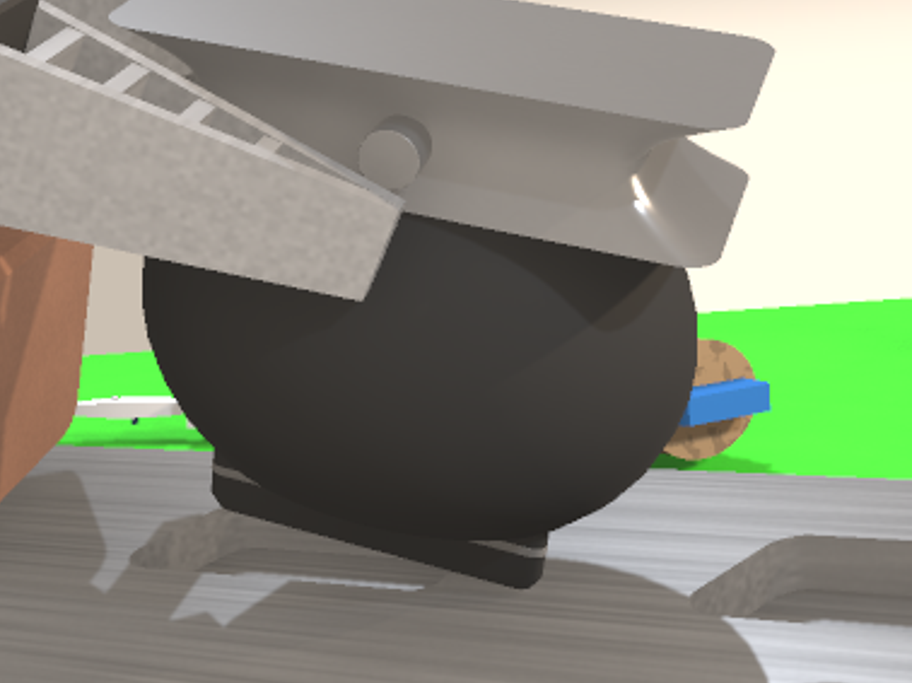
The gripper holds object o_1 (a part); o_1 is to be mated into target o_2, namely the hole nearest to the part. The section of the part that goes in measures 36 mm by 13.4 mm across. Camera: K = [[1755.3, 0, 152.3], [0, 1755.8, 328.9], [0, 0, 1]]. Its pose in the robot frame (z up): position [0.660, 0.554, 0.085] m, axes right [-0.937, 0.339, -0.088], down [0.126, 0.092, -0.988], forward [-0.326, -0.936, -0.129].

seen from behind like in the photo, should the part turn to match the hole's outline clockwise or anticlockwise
clockwise

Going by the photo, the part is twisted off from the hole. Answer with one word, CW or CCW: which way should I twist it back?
CW

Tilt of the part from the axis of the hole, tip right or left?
Left

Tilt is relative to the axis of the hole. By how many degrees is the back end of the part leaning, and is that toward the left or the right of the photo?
14°, toward the right.

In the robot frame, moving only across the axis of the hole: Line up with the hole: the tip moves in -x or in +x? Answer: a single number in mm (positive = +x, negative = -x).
+5.3

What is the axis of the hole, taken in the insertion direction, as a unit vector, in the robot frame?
[-0.19, -0.14, -0.97]

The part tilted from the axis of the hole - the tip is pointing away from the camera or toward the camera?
Away

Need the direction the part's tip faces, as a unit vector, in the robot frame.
[-0.03, -0.38, -0.92]

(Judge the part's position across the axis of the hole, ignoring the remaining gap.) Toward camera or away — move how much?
9.7 mm away from the camera.

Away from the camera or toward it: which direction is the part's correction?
Away from the camera.
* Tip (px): x=385, y=516
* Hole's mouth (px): x=300, y=541
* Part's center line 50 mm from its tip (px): x=433, y=77
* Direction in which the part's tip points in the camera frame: [-0.02, 0.87, 0.49]
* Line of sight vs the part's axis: 55°
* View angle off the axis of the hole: 64°
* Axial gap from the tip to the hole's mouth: 5.8 mm
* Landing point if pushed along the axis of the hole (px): x=394, y=564
